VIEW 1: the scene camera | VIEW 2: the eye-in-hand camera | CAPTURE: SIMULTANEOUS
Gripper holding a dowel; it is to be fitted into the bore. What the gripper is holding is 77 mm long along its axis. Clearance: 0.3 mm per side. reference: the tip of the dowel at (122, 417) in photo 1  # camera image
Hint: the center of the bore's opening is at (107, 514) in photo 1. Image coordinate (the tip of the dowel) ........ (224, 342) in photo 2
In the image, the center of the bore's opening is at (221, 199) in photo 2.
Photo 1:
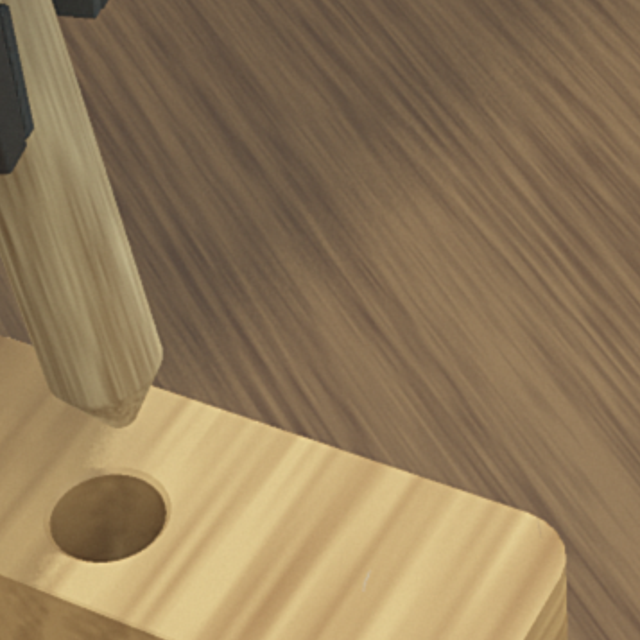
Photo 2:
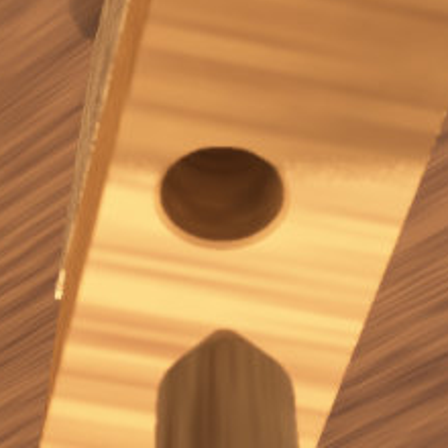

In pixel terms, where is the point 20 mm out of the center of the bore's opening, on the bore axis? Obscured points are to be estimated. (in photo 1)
(81, 394)

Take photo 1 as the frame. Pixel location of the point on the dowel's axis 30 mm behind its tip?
(51, 210)

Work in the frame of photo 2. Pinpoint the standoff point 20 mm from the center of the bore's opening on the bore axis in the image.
(219, 339)

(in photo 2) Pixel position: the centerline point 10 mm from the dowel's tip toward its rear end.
(225, 413)

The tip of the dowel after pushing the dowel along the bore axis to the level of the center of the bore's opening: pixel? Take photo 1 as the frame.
(141, 516)

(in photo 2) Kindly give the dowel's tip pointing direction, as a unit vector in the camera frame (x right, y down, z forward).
[-0.03, -0.37, 0.93]

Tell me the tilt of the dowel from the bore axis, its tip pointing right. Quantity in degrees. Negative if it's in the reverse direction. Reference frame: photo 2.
-1

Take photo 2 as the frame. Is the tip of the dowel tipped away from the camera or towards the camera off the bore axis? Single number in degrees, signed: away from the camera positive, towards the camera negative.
7

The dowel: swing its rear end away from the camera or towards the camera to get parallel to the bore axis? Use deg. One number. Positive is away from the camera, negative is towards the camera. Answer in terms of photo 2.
7

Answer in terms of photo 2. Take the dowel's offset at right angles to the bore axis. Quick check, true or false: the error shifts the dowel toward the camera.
False

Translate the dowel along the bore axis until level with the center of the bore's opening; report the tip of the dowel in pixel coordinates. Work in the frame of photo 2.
(226, 227)

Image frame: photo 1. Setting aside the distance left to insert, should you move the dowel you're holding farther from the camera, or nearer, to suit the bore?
Farther

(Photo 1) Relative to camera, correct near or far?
Far

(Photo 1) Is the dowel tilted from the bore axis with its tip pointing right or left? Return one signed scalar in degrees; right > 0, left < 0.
6

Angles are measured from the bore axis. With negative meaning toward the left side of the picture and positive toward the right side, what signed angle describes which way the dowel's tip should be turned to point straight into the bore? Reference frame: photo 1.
-6°
